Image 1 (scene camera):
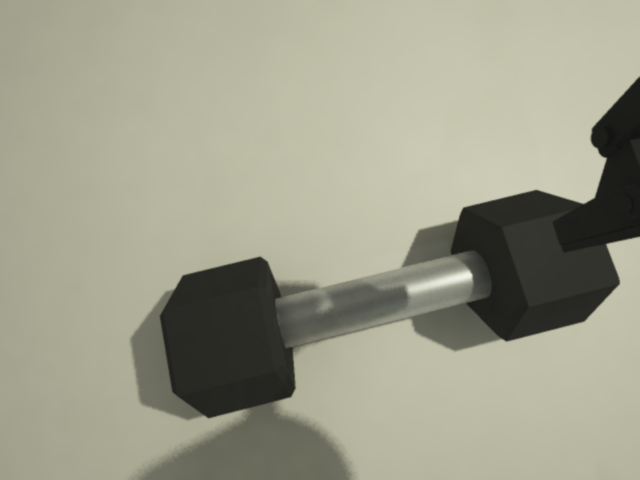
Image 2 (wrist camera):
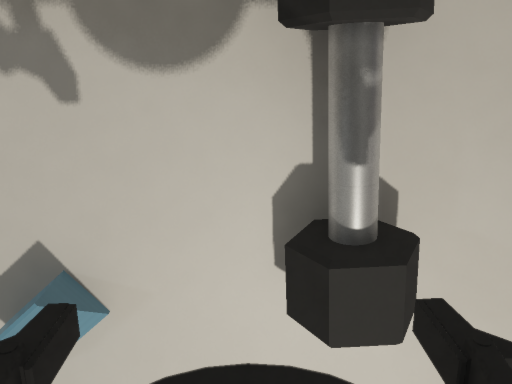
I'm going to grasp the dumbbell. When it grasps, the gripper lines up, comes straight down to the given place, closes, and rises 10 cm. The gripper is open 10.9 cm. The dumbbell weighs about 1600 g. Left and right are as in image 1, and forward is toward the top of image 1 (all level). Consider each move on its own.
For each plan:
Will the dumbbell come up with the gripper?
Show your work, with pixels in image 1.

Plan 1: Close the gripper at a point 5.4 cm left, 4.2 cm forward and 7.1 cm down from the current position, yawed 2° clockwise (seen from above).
Open fingertips: (365, 184) and (408, 419)
Their height above the table: 3.9 cm
Way in: clear.
The fingers overlap it by 0.2 cm from their tips.
They meet a corner or a slope.
That's too steep for friction to hold.
Answer: No

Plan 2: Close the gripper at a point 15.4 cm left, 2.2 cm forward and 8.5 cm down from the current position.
Open fingertips: (165, 232) and (194, 455)
Their height above the table: 2.5 cm
Way in: clear.
The fingers overlap it by 3.2 cm from their tips.
They only catch its edge, so the first finger pushes it aside.
Answer: No
